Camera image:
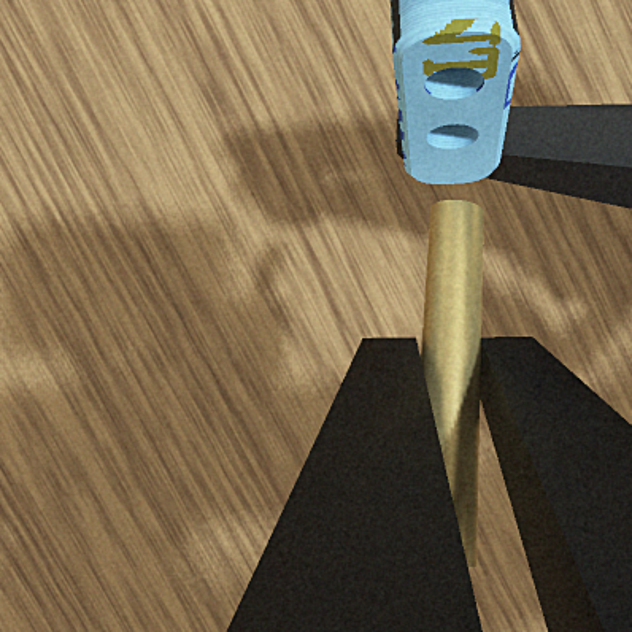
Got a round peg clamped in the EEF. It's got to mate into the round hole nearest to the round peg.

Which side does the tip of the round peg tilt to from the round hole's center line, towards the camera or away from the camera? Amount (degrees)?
2° away
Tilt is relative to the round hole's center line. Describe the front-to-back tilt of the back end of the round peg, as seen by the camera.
Leaning toward the camera
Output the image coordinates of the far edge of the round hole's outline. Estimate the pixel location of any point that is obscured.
(453, 148)
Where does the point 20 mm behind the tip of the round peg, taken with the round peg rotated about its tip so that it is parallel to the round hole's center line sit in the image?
(471, 364)
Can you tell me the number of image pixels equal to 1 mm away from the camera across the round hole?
3.2
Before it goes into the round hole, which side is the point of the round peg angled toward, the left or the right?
It's angled toward the right.
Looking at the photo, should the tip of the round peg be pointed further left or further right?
It should be pointed further left.
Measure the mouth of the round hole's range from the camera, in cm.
9.7 cm
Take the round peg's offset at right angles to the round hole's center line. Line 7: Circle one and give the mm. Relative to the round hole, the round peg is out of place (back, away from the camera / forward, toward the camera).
Back, away from the camera, 2 mm
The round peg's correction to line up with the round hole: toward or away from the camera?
Toward
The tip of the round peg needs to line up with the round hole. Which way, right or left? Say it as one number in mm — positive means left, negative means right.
0
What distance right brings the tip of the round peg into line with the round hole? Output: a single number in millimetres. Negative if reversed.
0
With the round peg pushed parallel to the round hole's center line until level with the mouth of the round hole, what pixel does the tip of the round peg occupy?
(450, 143)
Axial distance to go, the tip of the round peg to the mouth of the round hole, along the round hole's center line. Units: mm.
10 mm
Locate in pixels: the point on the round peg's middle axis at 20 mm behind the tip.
(450, 362)
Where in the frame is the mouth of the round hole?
(452, 136)
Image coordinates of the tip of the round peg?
(456, 210)
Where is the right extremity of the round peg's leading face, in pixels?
(483, 211)
